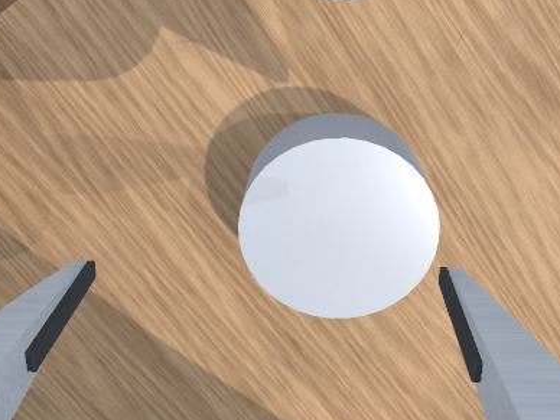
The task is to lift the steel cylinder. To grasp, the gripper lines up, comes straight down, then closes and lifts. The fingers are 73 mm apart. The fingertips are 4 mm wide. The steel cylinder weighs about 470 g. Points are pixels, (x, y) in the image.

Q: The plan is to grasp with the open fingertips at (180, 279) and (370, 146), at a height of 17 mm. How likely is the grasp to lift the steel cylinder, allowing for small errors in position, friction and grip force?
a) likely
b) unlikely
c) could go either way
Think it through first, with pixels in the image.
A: Way in: a finger hits the steel cylinder at (379, 155).
Answer: b
